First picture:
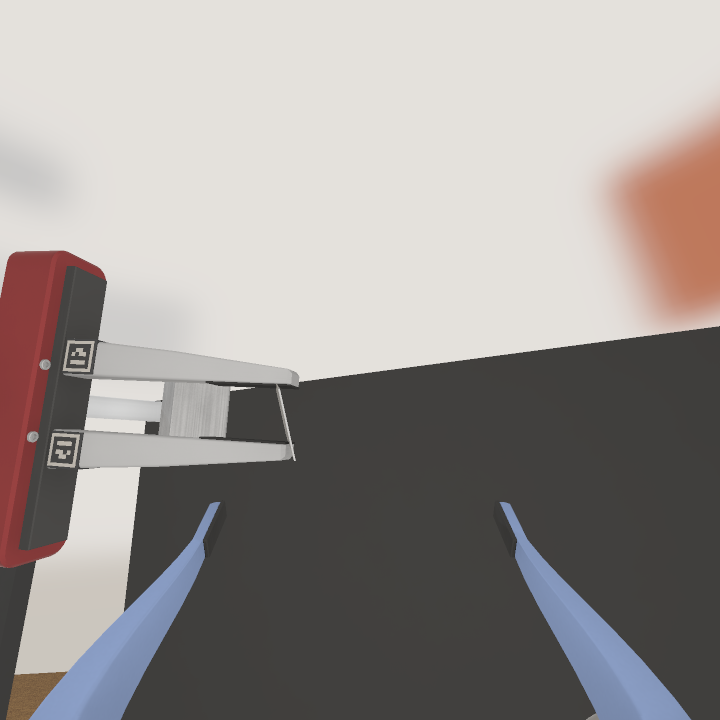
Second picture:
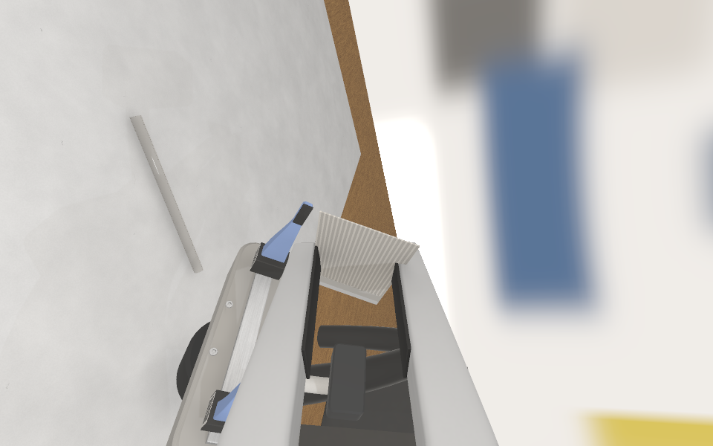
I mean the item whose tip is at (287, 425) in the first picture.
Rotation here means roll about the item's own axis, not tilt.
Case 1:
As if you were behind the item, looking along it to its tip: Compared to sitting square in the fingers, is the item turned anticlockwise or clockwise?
Clockwise
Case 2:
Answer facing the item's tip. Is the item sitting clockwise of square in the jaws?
No
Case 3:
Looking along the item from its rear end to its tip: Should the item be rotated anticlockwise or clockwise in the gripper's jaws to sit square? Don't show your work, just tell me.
Anticlockwise
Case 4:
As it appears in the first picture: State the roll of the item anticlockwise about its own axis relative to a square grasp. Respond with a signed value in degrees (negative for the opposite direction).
18
